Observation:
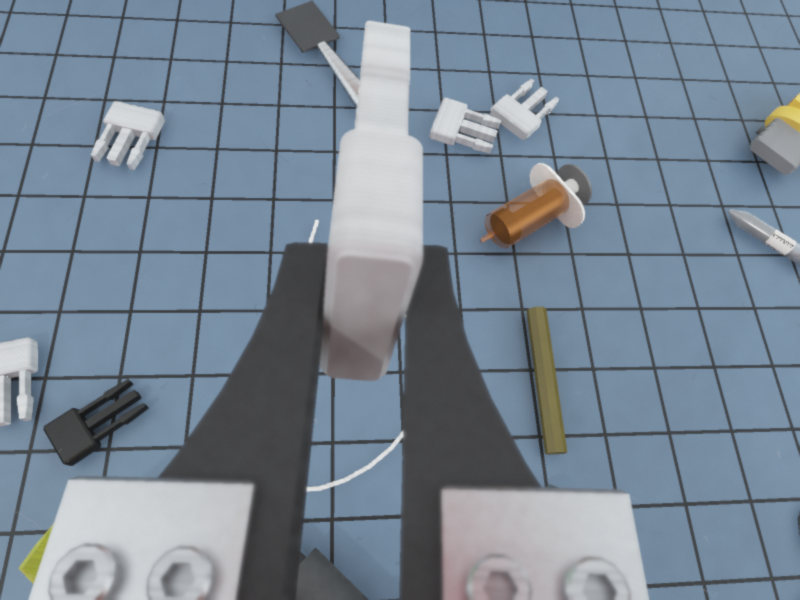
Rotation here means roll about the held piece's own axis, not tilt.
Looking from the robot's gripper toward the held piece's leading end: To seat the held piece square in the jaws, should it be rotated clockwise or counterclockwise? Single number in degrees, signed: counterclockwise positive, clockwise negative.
9
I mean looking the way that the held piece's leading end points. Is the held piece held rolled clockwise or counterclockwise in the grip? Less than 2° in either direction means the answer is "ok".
clockwise
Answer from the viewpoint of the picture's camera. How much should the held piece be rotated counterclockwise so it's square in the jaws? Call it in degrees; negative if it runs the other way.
9
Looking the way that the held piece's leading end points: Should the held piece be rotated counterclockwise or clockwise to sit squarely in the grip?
counterclockwise
